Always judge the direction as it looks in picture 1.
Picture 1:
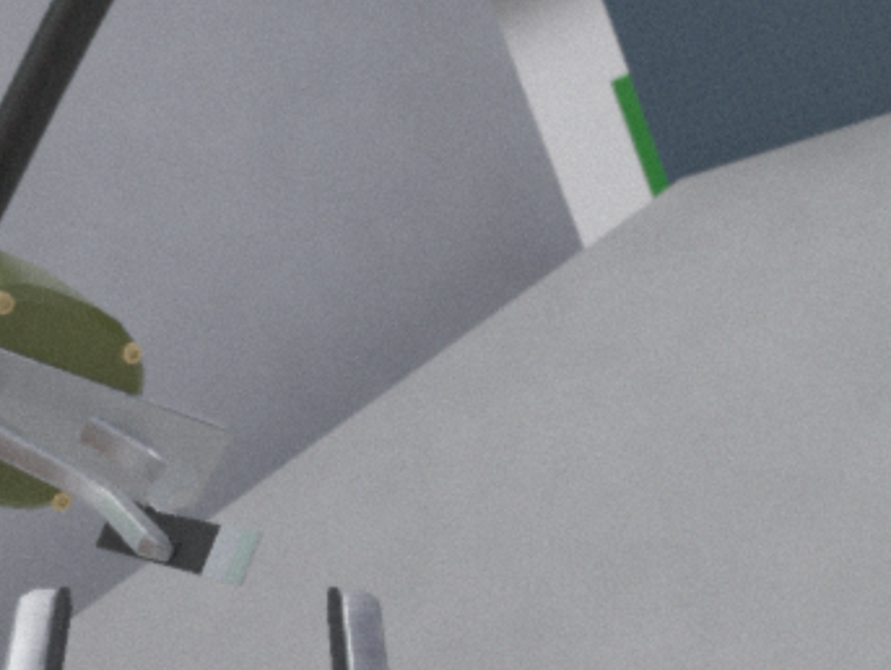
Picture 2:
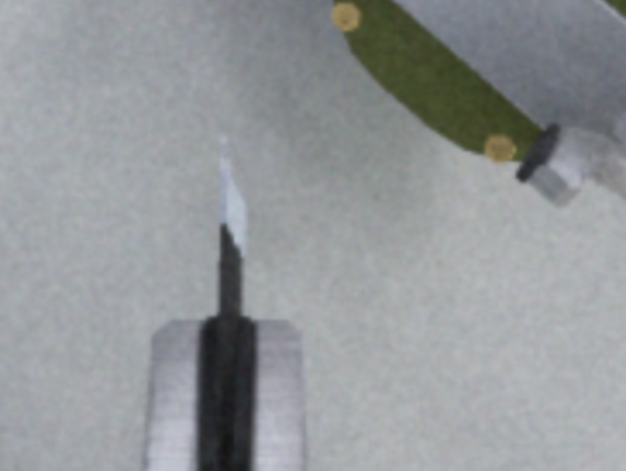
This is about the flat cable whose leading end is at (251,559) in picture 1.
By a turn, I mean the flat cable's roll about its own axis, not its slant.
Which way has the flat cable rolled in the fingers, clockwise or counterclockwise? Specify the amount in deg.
Clockwise, 10 deg
